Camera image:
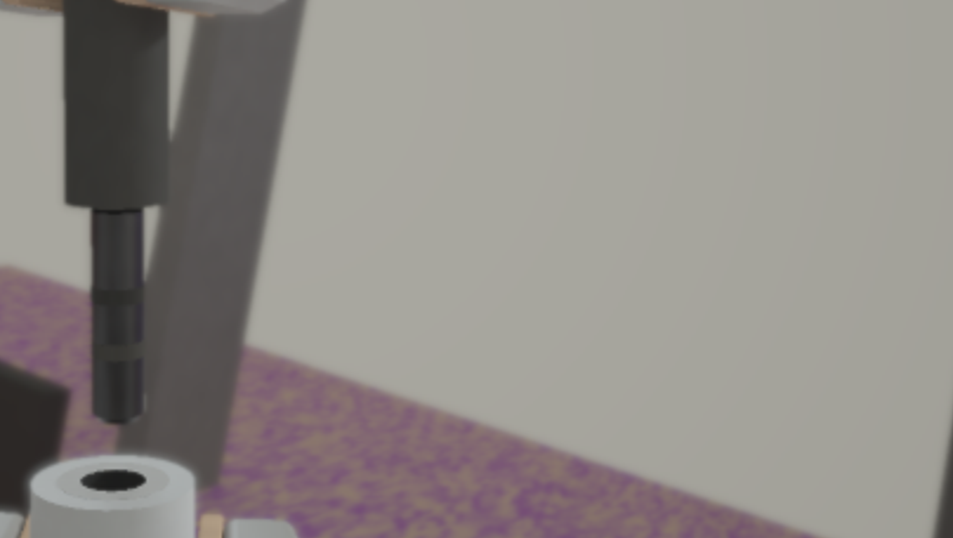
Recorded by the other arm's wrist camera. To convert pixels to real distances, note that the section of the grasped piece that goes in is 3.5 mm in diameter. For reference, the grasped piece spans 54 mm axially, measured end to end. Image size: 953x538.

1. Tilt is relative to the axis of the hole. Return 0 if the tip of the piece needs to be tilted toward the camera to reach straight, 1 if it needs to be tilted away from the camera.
0
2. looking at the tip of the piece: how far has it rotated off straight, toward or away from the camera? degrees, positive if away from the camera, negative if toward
+2°
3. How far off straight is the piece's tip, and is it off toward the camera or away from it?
2°, away from the camera
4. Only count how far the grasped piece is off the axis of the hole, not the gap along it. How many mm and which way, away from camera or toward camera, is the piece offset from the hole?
1.1 mm toward the camera.
